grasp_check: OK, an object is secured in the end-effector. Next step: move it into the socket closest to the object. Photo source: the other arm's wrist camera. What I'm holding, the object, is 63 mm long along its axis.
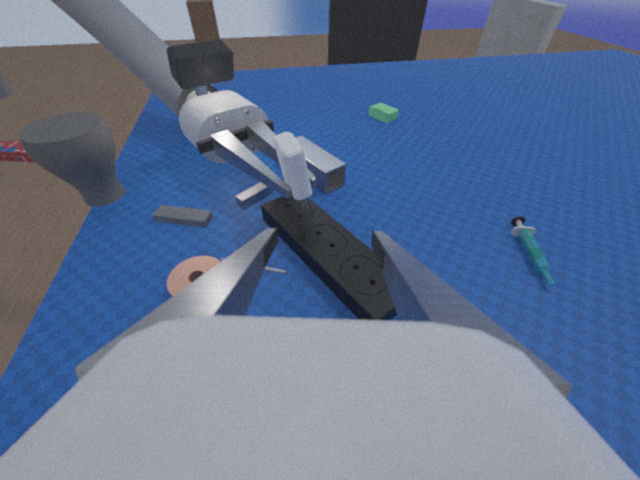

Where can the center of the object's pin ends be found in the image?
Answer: [301, 201]
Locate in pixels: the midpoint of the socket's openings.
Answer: [293, 210]
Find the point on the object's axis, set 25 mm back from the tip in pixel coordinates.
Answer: [296, 180]
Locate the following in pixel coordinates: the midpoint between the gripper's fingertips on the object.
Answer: [302, 188]
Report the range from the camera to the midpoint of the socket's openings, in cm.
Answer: 28.5 cm
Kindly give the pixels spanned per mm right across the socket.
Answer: 1.0
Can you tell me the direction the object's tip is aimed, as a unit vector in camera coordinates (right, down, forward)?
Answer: [0.13, 0.63, 0.77]
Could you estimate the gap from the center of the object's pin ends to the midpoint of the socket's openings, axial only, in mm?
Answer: 10.9
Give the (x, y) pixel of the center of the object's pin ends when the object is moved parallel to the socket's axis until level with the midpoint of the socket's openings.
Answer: [302, 210]
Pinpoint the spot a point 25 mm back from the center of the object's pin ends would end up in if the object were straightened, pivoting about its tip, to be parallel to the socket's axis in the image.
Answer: [300, 179]
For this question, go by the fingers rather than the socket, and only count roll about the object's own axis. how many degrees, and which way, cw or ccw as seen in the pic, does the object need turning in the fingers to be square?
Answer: 14° ccw
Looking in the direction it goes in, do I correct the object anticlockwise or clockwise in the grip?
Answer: anticlockwise
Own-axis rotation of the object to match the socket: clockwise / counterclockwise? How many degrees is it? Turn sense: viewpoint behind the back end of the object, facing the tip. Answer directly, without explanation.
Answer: 14° counterclockwise
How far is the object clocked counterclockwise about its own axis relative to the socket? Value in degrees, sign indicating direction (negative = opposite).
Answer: -14
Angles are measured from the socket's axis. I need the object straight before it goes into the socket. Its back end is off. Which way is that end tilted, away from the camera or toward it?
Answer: Toward the camera.
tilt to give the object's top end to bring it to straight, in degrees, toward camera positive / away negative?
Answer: -5°
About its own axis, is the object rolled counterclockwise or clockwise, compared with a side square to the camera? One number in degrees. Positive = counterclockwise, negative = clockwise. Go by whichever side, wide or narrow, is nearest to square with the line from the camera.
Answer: 13
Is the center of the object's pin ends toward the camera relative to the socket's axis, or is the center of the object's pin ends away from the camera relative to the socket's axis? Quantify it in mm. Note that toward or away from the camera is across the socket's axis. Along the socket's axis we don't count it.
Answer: 1.4 mm toward
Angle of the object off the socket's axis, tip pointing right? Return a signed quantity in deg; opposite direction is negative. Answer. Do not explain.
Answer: 8
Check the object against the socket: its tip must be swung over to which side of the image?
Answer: Left
